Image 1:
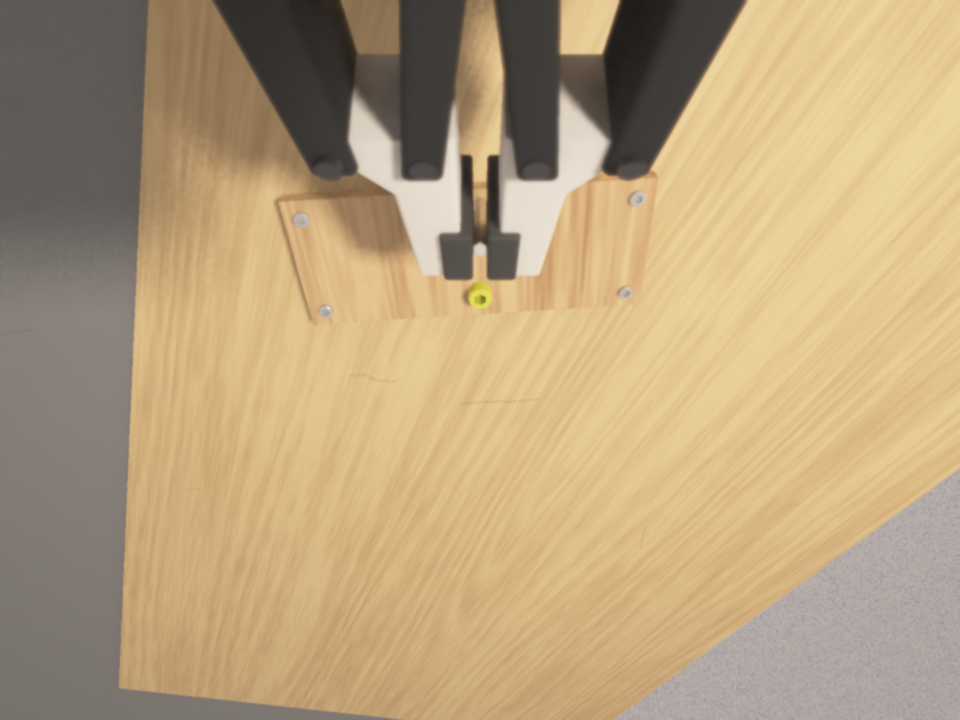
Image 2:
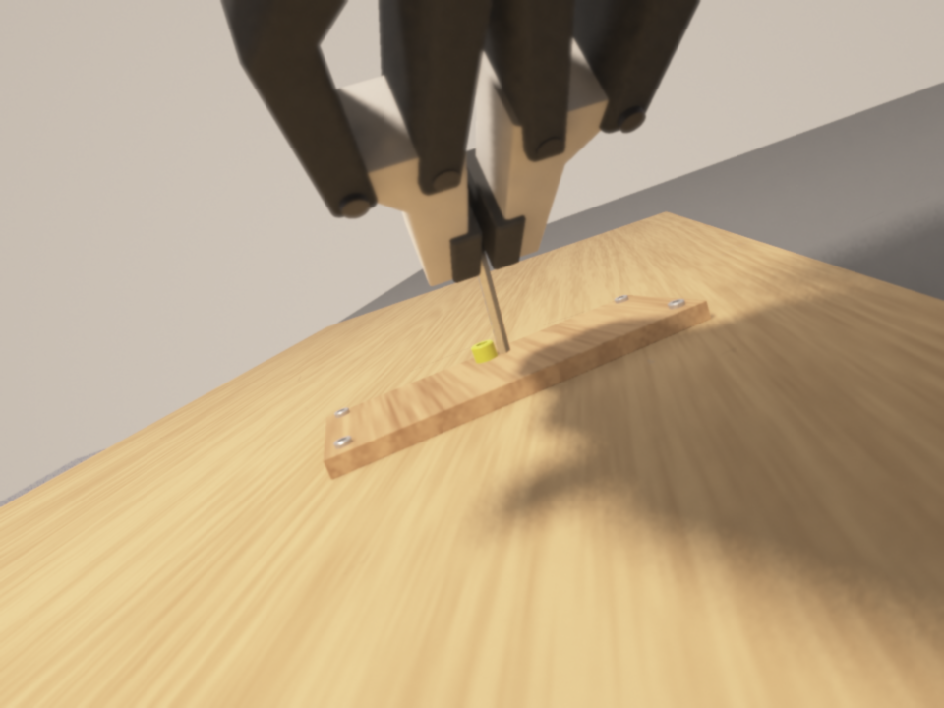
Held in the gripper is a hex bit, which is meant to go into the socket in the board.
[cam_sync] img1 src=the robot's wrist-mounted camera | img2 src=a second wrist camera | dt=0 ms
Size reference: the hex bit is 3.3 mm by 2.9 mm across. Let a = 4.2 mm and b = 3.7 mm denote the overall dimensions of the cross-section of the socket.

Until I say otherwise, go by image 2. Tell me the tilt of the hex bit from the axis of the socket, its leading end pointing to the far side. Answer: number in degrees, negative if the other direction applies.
12.3
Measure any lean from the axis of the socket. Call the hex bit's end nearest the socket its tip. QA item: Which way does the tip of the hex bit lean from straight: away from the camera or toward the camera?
The tip leans 12.3° away from the camera.
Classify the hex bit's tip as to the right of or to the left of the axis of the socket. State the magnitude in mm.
Right, 5.3 mm
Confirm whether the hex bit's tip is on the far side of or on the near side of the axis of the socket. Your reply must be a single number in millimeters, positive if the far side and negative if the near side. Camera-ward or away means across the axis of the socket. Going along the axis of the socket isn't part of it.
-33.1
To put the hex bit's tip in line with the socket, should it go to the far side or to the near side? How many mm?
Far side, 33.1 mm
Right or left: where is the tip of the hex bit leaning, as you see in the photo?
left
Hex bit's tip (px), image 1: (480, 202)
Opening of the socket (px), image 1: (480, 299)
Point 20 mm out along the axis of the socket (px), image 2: (459, 282)
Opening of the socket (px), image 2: (481, 343)
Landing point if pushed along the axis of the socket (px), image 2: (508, 361)
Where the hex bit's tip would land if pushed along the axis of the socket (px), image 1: (479, 198)
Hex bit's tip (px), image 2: (504, 351)
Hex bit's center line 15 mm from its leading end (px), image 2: (489, 296)
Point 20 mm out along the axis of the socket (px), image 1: (482, 338)
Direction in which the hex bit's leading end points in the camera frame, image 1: [0.00, -0.45, 0.89]
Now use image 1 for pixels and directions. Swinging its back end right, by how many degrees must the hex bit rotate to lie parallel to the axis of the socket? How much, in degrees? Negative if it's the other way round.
1.2
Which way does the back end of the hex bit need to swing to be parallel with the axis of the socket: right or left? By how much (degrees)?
Right, 1.2°
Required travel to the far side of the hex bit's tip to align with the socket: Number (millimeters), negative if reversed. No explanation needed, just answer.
33.5
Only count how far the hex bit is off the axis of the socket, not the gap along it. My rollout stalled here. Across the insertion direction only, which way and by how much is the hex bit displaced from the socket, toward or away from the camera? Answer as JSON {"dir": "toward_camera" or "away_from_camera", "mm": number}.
{"dir": "toward_camera", "mm": 33.5}
